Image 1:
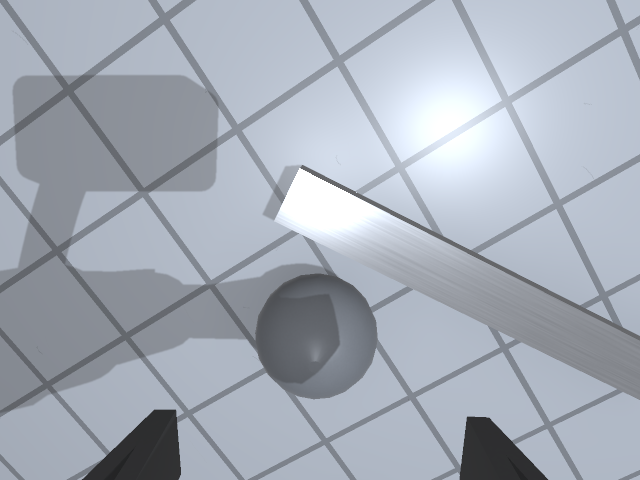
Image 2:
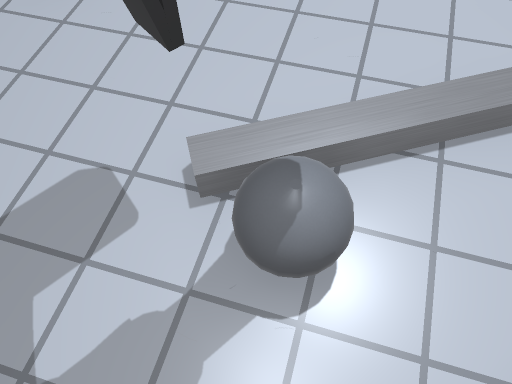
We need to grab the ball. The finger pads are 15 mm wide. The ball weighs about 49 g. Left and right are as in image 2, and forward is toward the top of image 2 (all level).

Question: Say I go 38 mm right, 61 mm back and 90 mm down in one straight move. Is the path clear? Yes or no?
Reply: Yes
